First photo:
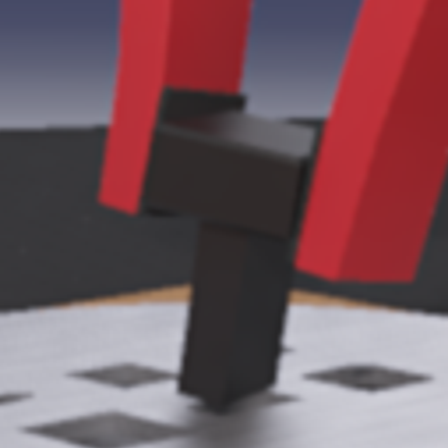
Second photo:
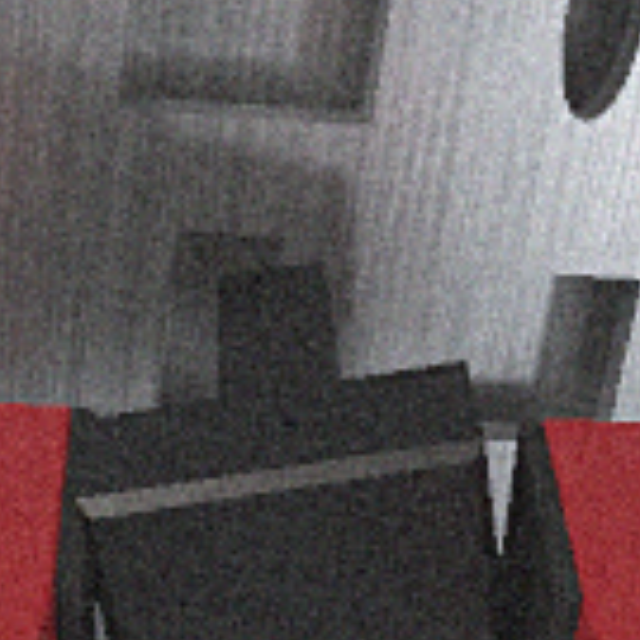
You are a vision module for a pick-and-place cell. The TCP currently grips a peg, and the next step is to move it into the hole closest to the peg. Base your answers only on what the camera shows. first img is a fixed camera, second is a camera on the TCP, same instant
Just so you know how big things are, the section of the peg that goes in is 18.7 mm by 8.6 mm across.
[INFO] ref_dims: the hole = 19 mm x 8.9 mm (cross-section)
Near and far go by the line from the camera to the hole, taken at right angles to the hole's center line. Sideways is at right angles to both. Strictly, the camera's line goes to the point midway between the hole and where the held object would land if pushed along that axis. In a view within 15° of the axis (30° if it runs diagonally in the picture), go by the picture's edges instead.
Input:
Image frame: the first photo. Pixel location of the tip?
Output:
(226, 390)

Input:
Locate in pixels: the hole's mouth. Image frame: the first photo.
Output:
(244, 402)

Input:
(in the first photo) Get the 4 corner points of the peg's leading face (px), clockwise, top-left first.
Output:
(175, 393), (231, 373), (277, 386), (222, 407)

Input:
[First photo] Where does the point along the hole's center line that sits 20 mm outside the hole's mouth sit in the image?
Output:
(246, 277)

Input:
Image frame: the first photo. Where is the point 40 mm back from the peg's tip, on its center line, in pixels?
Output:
(263, 144)

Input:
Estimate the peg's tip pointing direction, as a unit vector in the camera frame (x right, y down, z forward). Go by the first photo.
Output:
[-0.14, 0.96, 0.24]

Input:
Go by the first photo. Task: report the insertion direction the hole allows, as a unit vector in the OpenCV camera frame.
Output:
[-0.01, 0.98, 0.18]

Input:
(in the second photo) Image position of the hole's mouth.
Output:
(218, 343)

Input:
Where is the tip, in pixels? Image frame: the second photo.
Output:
(288, 371)

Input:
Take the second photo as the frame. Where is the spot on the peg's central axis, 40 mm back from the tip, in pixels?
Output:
(307, 633)

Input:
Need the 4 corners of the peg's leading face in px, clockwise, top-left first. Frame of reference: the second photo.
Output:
(217, 276), (323, 259), (355, 462), (254, 477)

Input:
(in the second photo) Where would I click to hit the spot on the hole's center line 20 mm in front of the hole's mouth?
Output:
(258, 449)

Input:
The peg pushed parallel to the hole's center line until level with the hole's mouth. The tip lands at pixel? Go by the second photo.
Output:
(286, 367)

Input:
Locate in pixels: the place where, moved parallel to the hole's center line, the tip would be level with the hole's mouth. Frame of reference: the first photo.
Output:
(226, 395)

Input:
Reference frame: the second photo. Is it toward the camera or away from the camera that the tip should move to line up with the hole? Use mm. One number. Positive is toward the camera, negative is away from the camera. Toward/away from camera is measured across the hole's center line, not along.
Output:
+4

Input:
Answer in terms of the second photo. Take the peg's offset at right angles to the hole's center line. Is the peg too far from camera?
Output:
Yes

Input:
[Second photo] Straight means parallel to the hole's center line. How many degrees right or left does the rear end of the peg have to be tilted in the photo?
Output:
8° right.

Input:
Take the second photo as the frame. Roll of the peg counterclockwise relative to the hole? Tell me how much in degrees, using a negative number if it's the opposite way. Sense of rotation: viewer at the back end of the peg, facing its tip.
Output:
+16

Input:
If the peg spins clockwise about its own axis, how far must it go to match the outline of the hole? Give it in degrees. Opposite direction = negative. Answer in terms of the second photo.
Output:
+16

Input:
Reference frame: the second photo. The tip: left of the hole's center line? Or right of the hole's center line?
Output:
Right

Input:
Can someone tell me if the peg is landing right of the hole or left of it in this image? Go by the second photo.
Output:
It's landing right of it.

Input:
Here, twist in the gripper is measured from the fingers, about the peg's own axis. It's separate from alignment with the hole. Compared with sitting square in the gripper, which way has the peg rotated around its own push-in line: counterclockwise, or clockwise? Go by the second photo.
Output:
It has rotated counterclockwise, by 12 degrees.

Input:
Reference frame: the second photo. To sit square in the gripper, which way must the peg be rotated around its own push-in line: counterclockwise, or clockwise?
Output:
It must be rotated clockwise, by 12 degrees.

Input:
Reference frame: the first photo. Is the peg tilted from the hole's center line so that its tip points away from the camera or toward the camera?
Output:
Away

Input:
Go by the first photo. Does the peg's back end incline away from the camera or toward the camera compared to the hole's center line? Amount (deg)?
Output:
Toward, 4 deg
